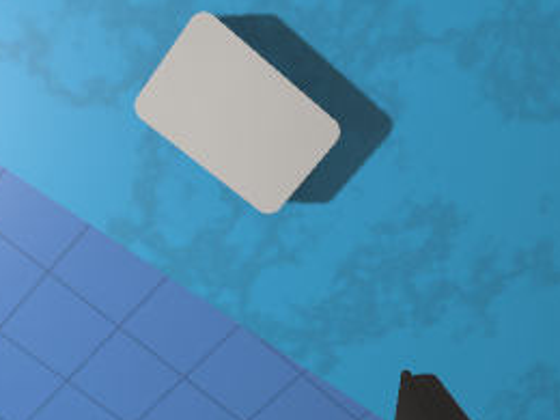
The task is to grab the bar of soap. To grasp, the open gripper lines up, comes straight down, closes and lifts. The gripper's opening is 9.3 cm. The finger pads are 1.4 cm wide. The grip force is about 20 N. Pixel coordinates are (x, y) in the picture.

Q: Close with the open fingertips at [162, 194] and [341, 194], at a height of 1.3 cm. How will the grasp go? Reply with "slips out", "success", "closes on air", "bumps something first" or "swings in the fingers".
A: slips out
